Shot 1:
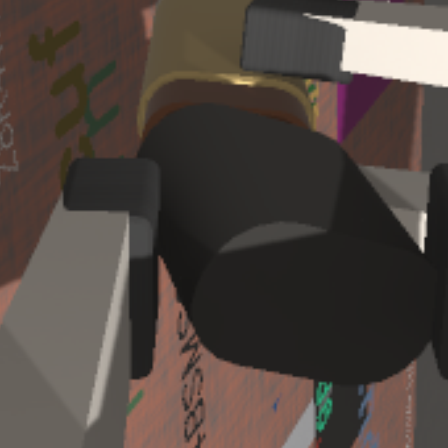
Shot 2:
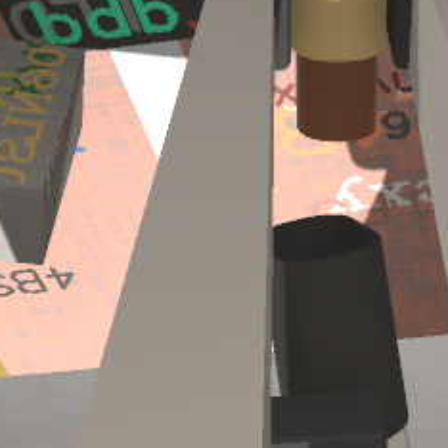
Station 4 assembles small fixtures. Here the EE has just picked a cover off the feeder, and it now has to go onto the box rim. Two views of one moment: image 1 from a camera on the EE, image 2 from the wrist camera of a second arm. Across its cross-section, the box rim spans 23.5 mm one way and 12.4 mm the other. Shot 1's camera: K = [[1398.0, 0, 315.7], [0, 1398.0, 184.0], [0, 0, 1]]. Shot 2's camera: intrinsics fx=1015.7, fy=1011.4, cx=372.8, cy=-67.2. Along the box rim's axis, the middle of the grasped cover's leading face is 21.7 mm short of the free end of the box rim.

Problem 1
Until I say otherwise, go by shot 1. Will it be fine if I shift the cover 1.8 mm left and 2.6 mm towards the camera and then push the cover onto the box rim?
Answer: Not yet. That move goes the wrong way. Tilt the cover's rear end 14° left and 11° towards the camera, pivoting on its leading end. Turn it 16° counterclockwise, as seen from its rear end. Shift the cover 1.8 mm left and 2.6 mm away from the camera. Then push it straight on.
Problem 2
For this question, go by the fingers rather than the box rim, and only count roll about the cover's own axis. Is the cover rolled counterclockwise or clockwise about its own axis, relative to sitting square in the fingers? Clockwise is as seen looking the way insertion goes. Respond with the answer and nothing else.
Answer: Clockwise
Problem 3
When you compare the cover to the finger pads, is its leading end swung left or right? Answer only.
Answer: Left
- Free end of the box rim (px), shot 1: (228, 150)
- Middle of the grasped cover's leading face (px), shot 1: (244, 179)
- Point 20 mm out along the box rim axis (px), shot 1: (231, 196)
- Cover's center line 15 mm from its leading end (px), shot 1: (282, 241)
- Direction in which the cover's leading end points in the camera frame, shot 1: [-0.32, -0.46, 0.83]
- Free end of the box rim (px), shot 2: (334, 110)
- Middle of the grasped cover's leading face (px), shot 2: (316, 236)
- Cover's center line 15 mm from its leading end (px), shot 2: (330, 326)
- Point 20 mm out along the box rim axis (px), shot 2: (333, 222)
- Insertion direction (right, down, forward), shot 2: [0.02, -0.97, -0.23]
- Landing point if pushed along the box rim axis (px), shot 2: (317, 113)
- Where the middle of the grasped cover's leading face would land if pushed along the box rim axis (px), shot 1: (240, 131)
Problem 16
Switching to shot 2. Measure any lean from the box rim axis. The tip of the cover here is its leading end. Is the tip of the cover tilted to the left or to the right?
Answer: The tip is tilted to the left.
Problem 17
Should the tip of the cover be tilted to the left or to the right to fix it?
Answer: The tip should be tilted to the right.
